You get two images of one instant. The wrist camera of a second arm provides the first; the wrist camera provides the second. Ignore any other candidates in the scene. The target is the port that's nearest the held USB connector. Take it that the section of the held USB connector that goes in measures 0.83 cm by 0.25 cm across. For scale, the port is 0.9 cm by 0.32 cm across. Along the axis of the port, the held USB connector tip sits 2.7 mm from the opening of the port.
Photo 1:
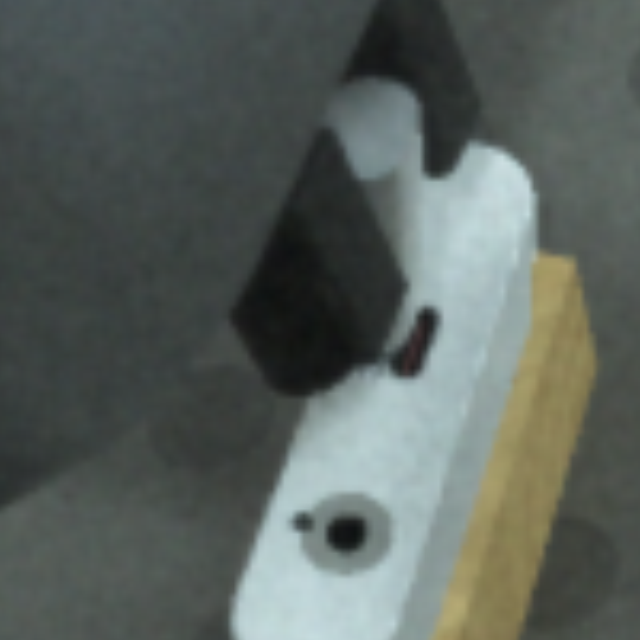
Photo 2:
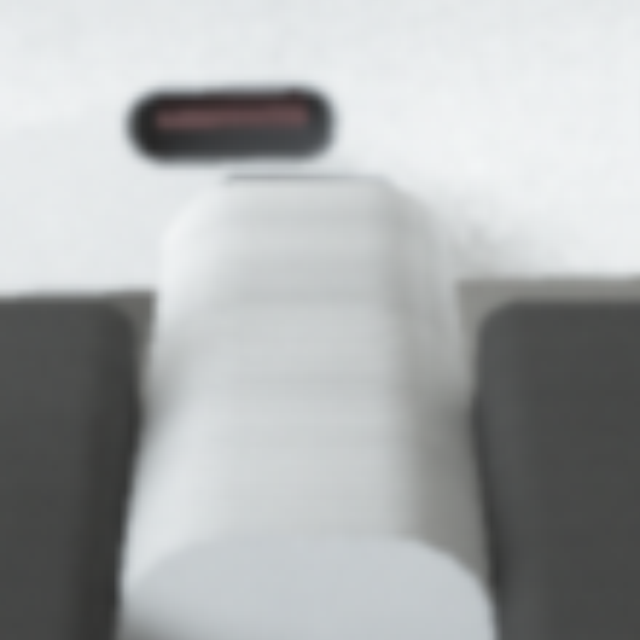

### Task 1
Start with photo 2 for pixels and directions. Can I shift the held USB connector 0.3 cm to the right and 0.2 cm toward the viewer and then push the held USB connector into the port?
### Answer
No. That move goes the wrong way. Turn the held USB connector 2 deg anticlockwise, as seen from its back end. Move the held USB connector 0.3 cm to the left and 0.2 cm toward the viewer. Then guide it straight in.
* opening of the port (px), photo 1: (413, 342)
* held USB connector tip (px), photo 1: (379, 348)
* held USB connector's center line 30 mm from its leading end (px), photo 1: (367, 163)
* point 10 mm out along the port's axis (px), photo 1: (410, 285)
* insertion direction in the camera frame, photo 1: [-0.11, 0.59, 0.80]
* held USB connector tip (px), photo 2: (308, 198)
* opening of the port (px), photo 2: (231, 124)
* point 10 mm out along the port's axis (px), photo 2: (225, 217)
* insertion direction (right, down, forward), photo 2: [0.00, -0.51, 0.86]
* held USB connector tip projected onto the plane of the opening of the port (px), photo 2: (308, 174)
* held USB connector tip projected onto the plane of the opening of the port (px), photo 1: (380, 363)
